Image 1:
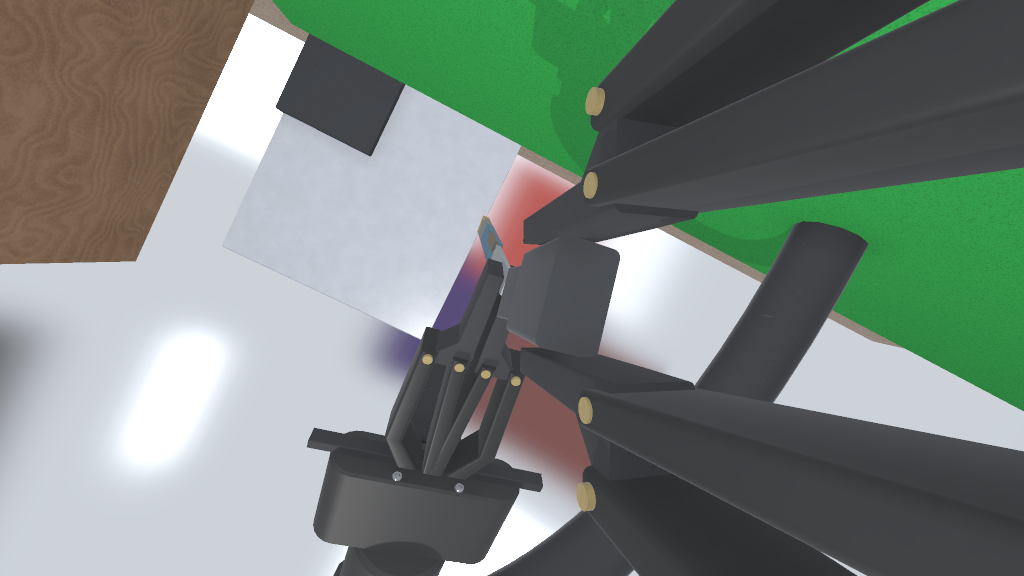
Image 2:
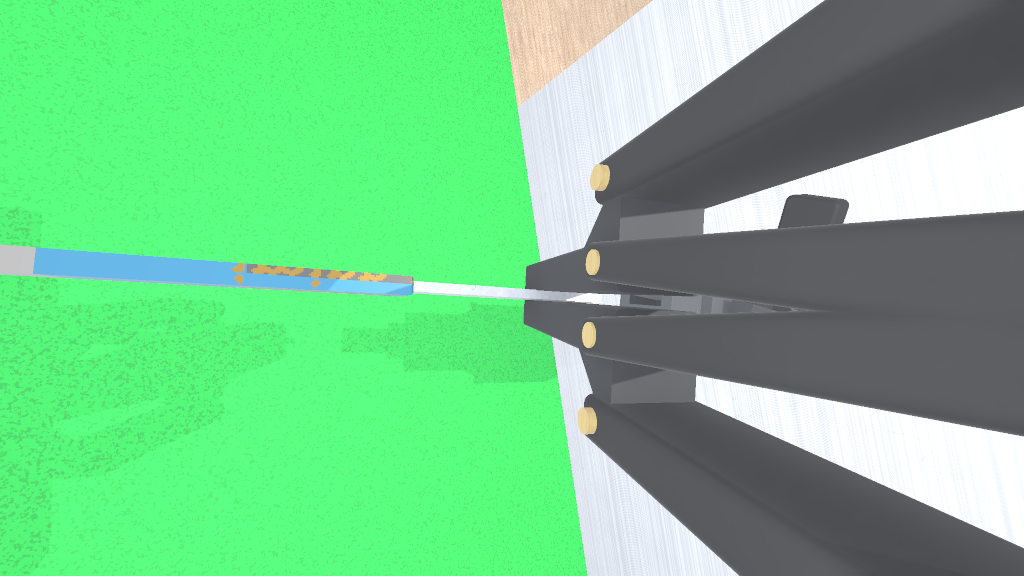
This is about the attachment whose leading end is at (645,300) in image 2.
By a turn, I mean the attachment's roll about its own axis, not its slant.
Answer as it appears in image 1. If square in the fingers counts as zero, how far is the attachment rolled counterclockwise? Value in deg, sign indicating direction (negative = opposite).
-13.4
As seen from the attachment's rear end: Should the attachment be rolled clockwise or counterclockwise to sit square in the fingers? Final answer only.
counterclockwise
